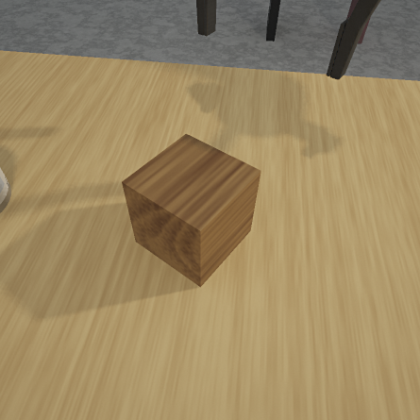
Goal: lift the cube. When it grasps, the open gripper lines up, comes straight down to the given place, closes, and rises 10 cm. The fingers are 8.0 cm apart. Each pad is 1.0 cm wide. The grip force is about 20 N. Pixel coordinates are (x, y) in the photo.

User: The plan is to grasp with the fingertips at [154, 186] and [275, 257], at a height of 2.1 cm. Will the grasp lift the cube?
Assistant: Yes
